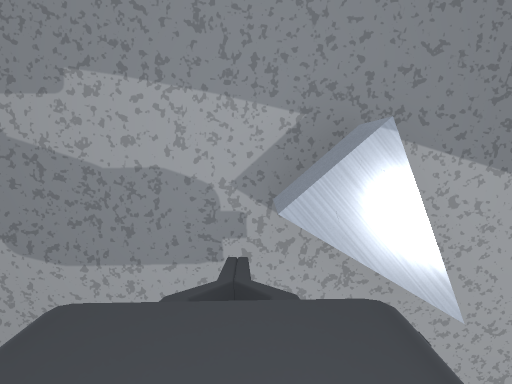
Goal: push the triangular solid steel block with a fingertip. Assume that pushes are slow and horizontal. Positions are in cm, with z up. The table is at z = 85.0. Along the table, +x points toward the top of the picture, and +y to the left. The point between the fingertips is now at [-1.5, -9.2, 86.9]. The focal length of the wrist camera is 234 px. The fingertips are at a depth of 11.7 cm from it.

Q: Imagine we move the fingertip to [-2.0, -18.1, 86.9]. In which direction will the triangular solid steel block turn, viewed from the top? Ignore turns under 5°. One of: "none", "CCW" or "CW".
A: CCW

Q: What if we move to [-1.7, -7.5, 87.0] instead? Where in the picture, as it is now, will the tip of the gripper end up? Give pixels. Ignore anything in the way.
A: [204, 276]

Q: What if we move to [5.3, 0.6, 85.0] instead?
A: [53, 134]
